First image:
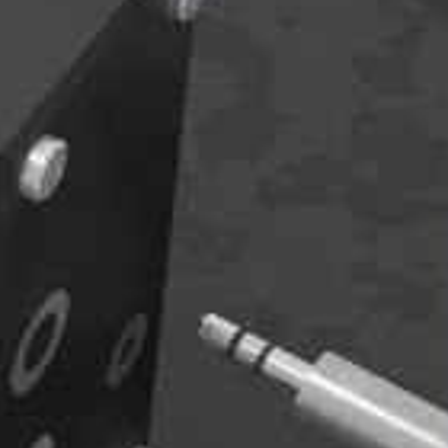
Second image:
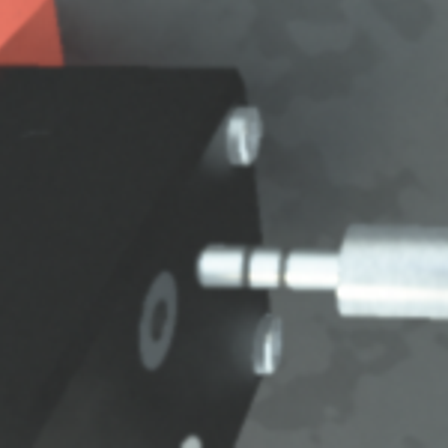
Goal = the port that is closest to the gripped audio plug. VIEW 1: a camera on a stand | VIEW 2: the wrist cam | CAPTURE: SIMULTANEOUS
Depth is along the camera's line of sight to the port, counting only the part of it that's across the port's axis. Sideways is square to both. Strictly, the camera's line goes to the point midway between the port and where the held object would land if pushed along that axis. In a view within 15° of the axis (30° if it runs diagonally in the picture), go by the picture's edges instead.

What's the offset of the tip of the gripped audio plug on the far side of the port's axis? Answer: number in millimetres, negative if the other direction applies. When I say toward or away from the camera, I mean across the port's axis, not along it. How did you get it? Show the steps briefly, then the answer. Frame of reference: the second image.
The second image: tip at (201, 264), port at (158, 320)
The first image: tip at (200, 325), port at (127, 349)
Let g be the gap along the axis, d the offset away from the second image's camera, and s the offset downward in the second image
s ≈ -5.0 mm
In the second image it looks 3.1 mm out along the axis: 0.94 g + 0.35 d + 0.01 s = 3.1
In the first image it looks -5.7 mm across the axis (down is positive): 0.99 d + 0.17 s = -5.7
Solving: g = 5.2 mm, d = -4.9 mm
So: -4.9
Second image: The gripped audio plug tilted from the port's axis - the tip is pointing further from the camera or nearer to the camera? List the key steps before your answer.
If it were straight, the gripped audio plug would be seen about 71° from end-on
It's seen about 74° from end-on
Its rear end leans 74 - 71 = 3° further from the camera, so its tip points nearer to the camera
So: Nearer
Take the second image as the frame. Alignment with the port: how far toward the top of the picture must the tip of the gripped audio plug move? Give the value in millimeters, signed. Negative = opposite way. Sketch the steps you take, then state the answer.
Tip at (201, 264), port at (158, 320)
Gap along the axis ≈ 5.2 mm
Pushed straight in, it lands at (147, 263)
Its miss has a component of 56.6 px toward the top of the picture
Scale that way ≈ 11.41 px/mm
Offset = 56.6 / 11.41 = 5.0 mm
So: -5.0
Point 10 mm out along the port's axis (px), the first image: (208, 386)
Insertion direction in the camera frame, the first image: [-0.85, -0.40, 0.34]
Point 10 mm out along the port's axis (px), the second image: (258, 322)
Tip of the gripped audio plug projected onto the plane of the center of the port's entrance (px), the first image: (158, 306)
